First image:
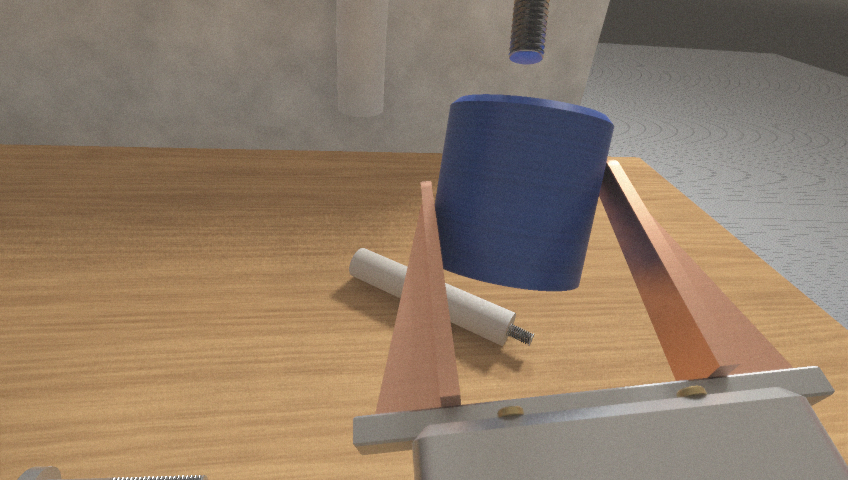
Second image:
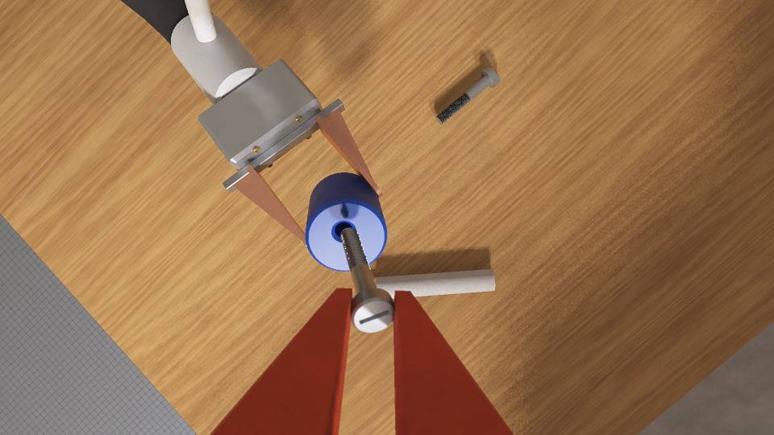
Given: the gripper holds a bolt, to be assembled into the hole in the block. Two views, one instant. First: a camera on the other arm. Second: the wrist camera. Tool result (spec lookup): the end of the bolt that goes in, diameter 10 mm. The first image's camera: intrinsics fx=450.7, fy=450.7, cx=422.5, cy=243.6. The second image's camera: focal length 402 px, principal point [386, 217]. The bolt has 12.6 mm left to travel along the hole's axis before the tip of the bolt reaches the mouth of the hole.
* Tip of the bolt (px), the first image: [525, 58]
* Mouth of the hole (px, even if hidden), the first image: [531, 107]
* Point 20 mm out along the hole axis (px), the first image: [544, 35]
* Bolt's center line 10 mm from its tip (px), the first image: [529, 22]
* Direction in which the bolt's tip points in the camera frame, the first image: [-0.09, 0.99, 0.04]
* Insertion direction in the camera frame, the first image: [-0.15, 0.97, 0.17]
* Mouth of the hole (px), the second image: [343, 231]
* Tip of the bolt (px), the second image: [349, 234]
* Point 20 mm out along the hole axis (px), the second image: [344, 248]
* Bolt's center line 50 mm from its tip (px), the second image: [367, 293]
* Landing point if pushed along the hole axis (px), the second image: [348, 224]
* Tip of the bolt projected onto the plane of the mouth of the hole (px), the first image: [517, 104]
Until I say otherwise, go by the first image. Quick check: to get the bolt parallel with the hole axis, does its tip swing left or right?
Left
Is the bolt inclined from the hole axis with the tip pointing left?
No
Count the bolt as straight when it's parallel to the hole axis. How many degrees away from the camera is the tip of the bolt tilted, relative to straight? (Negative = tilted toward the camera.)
-7°
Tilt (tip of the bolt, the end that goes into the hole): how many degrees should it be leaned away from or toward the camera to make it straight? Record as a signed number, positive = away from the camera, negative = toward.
7°
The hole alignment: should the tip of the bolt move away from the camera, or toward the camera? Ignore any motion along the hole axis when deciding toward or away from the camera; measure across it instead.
Away
